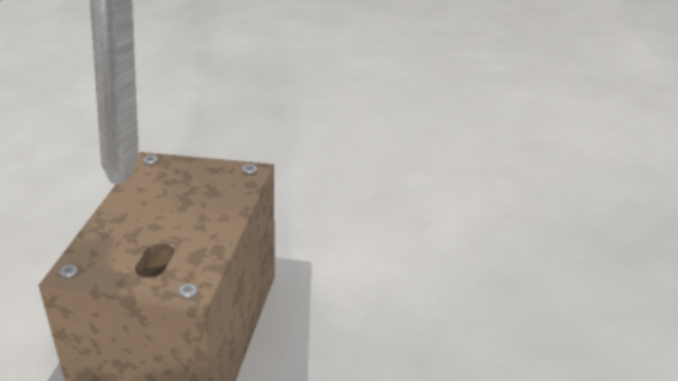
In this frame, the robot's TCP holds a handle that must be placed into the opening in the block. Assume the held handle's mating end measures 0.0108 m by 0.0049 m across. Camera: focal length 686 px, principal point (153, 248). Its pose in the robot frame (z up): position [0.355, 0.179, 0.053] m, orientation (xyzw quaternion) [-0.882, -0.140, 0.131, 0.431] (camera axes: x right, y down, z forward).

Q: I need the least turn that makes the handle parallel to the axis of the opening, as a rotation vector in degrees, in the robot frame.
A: [11, 0, 0]

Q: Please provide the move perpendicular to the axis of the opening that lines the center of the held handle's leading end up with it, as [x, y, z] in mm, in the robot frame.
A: [-1.5, 12.8, 0.0]

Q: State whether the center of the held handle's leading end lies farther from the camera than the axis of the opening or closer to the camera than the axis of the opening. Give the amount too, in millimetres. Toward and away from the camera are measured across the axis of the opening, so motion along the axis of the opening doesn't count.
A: 12.1 mm closer

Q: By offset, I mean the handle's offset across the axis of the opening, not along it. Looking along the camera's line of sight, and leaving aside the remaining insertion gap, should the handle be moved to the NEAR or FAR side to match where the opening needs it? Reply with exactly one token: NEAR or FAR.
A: FAR

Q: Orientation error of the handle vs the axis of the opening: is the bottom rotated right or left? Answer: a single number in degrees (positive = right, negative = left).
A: -5

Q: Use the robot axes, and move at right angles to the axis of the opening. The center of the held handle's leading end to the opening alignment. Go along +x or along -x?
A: -x

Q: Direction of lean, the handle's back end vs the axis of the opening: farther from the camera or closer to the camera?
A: Farther

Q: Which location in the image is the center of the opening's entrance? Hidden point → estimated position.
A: (154, 260)

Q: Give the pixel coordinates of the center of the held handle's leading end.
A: (121, 178)

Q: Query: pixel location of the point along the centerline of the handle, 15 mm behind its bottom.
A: (117, 102)

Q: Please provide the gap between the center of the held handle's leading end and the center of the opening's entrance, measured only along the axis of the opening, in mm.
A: 30.4

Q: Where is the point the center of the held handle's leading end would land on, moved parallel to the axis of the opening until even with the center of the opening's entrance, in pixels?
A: (140, 296)
